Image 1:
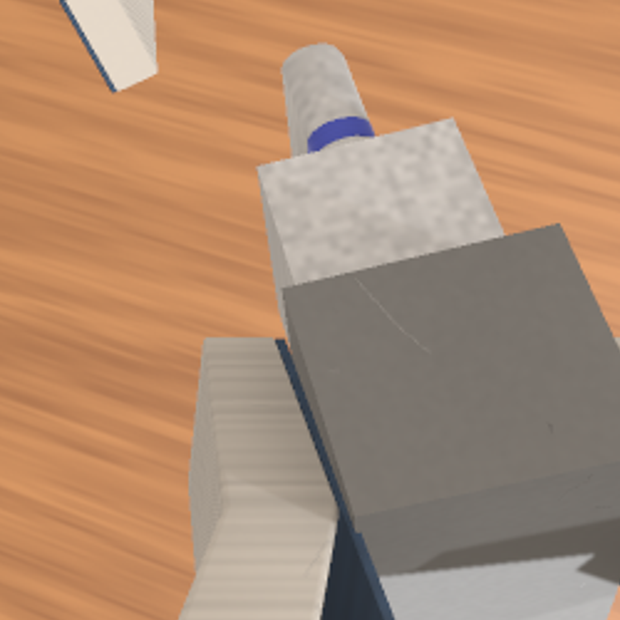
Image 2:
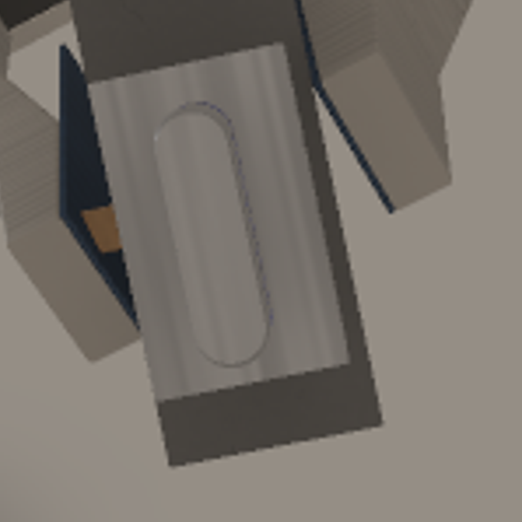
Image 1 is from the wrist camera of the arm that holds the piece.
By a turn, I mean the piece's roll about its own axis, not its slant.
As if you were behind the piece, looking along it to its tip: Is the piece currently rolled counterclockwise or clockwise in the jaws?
Counterclockwise
